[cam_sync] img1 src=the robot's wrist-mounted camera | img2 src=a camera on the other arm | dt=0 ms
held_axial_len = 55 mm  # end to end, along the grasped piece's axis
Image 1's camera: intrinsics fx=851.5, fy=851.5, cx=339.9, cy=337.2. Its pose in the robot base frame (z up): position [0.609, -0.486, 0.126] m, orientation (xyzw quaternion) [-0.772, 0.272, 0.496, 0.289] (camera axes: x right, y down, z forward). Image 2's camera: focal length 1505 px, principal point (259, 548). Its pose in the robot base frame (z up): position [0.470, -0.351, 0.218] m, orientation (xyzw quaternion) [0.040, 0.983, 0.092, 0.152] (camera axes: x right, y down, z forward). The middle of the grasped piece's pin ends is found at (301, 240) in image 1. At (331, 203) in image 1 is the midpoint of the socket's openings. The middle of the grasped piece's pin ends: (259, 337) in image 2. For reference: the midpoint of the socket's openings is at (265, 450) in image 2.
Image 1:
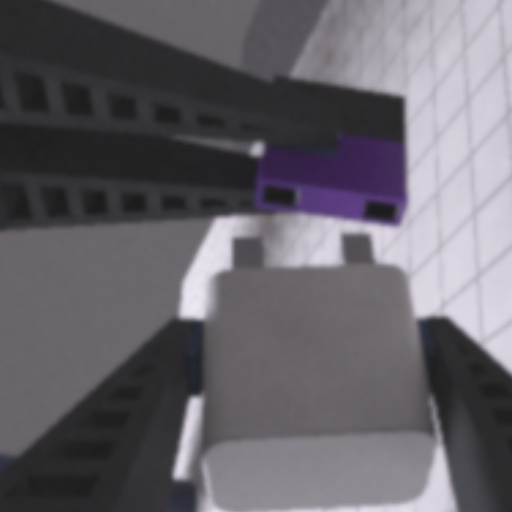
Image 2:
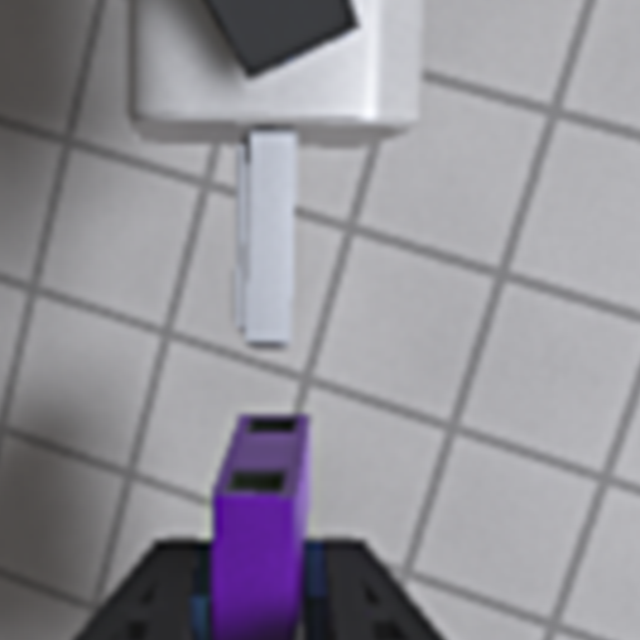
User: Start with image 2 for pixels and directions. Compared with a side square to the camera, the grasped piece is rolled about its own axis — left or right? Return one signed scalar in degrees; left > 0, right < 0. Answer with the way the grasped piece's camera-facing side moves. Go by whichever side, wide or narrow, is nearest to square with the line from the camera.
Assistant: -3
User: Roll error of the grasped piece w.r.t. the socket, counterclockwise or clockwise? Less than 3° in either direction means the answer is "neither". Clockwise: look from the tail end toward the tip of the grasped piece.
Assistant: counterclockwise
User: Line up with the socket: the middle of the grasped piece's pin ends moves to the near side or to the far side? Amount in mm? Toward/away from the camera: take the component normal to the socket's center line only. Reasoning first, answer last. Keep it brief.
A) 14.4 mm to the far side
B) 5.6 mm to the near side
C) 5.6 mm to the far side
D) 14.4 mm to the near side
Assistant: Image 2: tip at (259, 337), socket at (265, 450)
Image 1: tip at (301, 240), socket at (331, 203)
Let g be the gap along the axis, d the offset away from image 2's camera, and s the offset to the right in image 2
s ≈ -0.7 mm
In image 2 it looks 11.0 mm out along the axis: 0.97 g + 0.26 d = 11.0
In image 1 it looks -5.6 mm across the axis (right is positive): 1.0 d - 0.03 s = -5.6
Solving: g = 12.8 mm, d = -5.6 mm
=> C
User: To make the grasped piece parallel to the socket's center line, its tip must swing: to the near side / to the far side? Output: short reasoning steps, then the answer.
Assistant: If it were straight, the grasped piece would be seen about 79° from end-on
It's seen about 86° from end-on
Its tail end leans 86 - 79 = 7° to the far side, so its tip points to the near side
=> far side
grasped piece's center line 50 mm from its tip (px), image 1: (318, 448)
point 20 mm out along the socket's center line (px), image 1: (327, 269)
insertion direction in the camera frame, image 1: [0.03, -0.76, 0.65]
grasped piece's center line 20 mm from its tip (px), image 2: (264, 122)
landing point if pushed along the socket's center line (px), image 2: (258, 465)
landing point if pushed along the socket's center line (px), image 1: (305, 199)
